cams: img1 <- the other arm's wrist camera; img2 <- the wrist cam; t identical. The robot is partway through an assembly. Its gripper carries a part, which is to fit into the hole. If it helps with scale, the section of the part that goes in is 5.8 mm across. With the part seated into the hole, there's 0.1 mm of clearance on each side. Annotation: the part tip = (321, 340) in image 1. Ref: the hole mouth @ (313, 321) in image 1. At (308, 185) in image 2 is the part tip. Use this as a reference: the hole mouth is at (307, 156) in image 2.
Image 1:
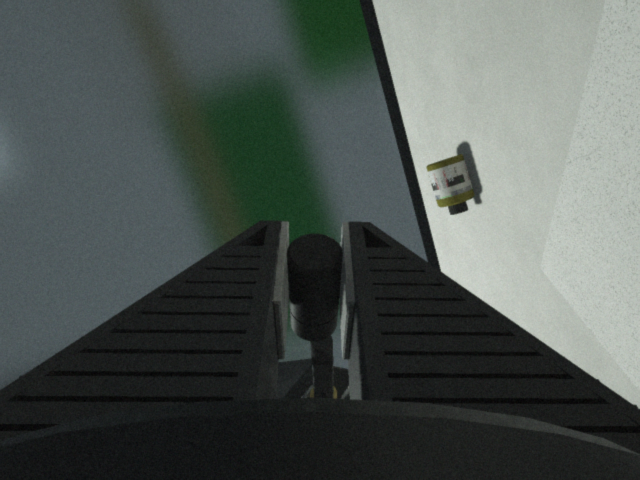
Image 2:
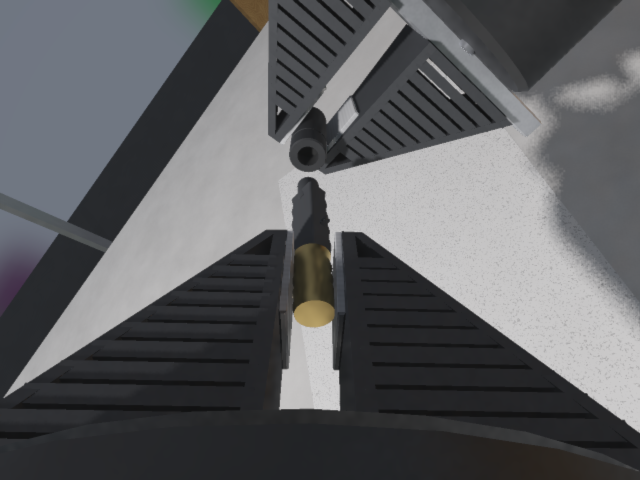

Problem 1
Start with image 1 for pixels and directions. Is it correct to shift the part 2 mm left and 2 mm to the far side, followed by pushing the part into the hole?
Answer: Not yet. That move goes the wrong way. Swing the part's rear end 2 degrees left and 2 degrees to the far side, pivoting on its leading end. Move the part 2 mm left and 2 mm to the near side. Then push it straight in.

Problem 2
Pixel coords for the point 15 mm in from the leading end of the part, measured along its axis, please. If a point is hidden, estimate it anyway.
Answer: (322, 370)

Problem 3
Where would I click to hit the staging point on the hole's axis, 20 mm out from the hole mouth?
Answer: (313, 364)

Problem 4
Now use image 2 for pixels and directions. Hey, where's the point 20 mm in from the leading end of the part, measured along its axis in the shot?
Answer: (310, 231)

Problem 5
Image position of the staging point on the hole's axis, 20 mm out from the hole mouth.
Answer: (305, 194)

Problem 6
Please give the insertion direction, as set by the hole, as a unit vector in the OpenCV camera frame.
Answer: [0.00, -0.64, 0.77]

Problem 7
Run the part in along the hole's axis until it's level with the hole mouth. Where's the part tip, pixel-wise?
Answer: (309, 165)

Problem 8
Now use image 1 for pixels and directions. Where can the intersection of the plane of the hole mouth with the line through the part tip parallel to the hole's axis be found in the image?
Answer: (322, 314)

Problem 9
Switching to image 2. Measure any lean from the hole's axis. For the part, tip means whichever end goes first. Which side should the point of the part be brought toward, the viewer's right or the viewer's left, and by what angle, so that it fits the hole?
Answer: The viewer's right, 3°

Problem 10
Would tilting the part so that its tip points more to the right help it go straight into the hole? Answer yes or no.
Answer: yes
